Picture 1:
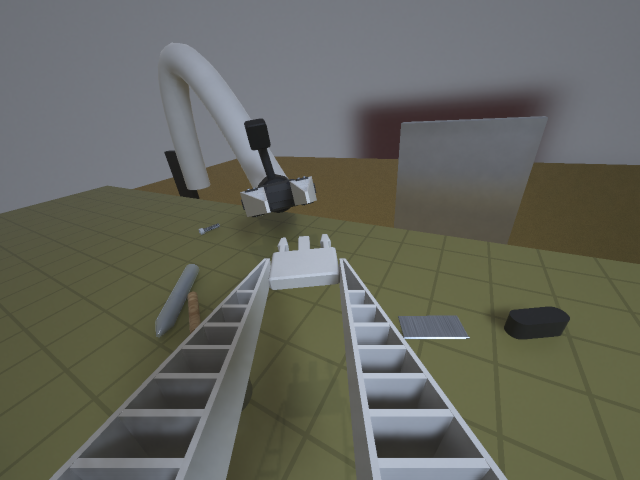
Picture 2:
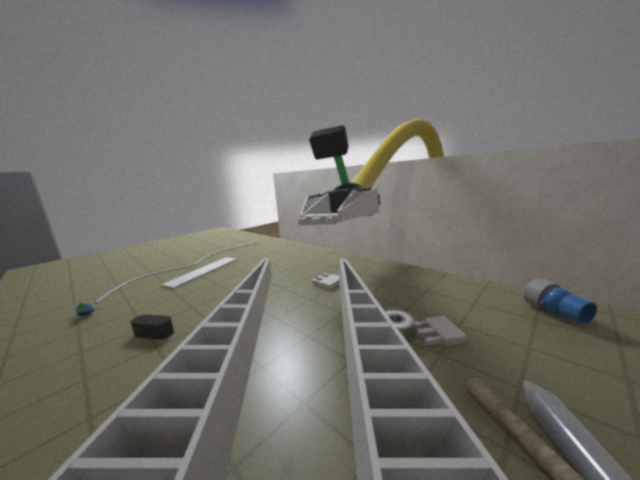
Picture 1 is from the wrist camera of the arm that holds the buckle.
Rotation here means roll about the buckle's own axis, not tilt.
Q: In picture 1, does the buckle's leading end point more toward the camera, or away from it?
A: Away
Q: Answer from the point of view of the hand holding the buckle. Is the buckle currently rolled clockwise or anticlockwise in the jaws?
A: Anticlockwise
